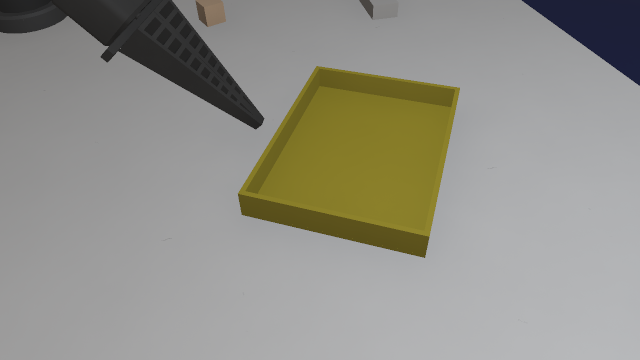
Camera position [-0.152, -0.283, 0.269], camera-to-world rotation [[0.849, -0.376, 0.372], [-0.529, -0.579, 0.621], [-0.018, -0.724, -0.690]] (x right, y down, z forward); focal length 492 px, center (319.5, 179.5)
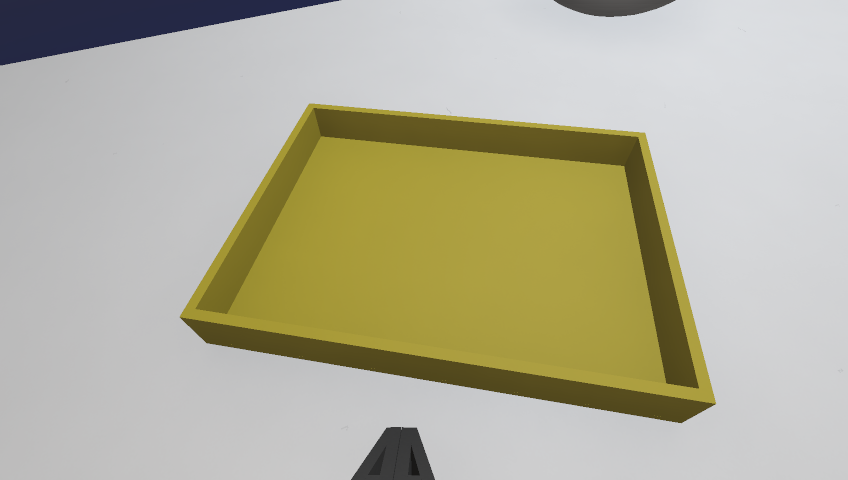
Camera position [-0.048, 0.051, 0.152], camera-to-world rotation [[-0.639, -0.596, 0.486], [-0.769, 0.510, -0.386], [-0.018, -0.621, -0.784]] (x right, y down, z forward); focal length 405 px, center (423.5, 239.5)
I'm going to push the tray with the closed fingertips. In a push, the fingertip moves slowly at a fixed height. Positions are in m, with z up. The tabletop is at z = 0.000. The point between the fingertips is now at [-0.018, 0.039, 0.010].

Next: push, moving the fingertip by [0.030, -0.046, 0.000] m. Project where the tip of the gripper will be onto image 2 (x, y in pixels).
[445, 296]

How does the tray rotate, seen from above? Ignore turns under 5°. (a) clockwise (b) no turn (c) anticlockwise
b
